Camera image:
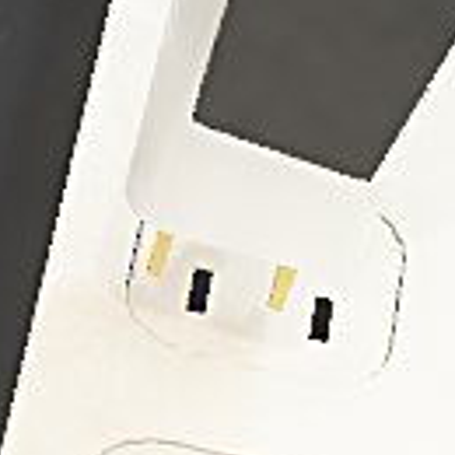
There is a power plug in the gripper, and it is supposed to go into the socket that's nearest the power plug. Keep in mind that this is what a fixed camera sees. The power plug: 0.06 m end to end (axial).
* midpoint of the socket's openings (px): (266, 272)
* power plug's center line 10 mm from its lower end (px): (246, 177)
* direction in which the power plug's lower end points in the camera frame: [-0.03, 0.62, 0.78]
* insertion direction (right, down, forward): [-0.04, 0.77, 0.64]
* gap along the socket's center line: 5 mm
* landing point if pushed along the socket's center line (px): (219, 264)
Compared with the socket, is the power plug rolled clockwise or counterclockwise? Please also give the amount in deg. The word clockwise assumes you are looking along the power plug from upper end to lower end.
clockwise, 1 degree
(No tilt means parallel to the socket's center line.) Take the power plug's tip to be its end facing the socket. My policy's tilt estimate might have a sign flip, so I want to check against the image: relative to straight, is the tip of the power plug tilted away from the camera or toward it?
The tip is tilted away from the camera.
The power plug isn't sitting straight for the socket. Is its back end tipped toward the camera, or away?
Toward
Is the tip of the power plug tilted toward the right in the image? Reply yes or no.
no
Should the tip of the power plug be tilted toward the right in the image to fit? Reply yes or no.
yes
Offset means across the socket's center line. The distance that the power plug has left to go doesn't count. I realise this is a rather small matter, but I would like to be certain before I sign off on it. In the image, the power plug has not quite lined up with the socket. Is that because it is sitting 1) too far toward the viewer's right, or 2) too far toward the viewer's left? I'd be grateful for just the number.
2
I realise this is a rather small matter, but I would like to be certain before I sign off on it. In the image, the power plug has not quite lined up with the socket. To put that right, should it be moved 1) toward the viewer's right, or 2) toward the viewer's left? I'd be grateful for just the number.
1
